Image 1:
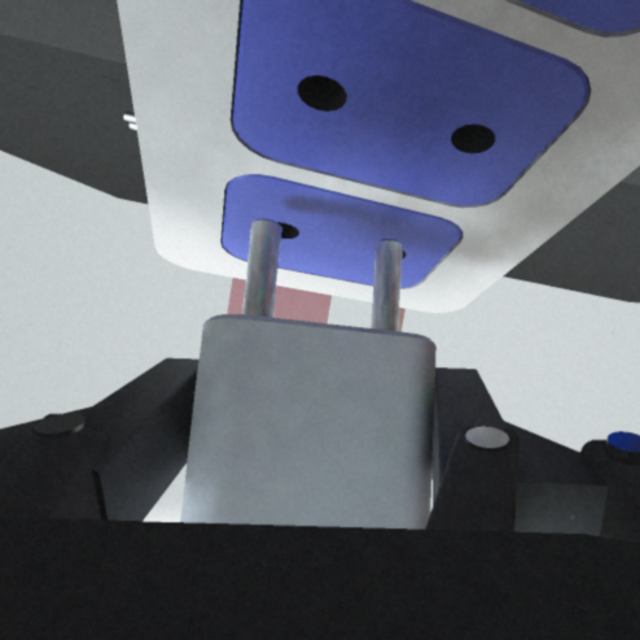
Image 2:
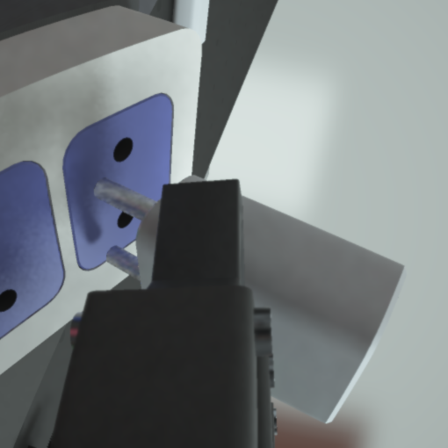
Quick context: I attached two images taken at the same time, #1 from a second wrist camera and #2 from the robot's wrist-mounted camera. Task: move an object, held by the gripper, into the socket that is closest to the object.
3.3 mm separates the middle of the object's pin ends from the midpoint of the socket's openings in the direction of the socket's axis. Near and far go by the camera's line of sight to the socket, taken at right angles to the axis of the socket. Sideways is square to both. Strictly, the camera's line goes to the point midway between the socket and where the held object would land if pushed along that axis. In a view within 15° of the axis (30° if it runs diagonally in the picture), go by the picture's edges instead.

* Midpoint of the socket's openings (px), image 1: (338, 242)
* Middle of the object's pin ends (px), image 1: (330, 233)
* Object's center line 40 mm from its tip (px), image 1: (310, 498)
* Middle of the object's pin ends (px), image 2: (105, 222)
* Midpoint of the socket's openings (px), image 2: (124, 185)
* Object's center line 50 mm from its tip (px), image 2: (328, 335)
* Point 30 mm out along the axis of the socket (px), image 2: (234, 256)
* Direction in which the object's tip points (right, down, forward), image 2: [-0.85, -0.38, 0.37]
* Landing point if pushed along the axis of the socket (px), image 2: (95, 214)
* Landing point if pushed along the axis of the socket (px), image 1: (332, 214)
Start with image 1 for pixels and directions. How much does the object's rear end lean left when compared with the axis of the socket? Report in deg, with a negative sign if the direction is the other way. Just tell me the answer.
-1
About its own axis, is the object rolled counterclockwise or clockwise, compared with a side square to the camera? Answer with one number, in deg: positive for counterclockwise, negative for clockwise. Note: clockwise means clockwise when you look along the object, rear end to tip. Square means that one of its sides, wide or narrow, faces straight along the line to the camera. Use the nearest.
-7
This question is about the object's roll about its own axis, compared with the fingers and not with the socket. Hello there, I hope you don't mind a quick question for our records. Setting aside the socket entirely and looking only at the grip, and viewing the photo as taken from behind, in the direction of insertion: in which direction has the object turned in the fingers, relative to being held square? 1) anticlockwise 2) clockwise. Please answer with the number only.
2
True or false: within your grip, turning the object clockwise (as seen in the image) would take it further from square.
True
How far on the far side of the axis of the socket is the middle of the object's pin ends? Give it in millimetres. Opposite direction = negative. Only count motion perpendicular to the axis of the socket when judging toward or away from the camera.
-9
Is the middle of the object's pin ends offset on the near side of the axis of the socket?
Yes
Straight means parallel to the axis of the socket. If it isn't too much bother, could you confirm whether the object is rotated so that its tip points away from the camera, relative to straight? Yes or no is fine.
No
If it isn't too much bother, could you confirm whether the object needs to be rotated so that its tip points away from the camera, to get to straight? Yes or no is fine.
Yes
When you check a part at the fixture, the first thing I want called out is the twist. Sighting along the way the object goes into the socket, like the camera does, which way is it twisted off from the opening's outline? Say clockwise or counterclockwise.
counterclockwise
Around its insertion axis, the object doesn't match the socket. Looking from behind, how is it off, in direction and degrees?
Counter-clockwise by 2°
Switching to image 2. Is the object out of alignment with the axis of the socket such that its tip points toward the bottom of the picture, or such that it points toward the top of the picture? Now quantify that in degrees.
Down, 6°
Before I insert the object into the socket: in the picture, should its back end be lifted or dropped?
Dropped
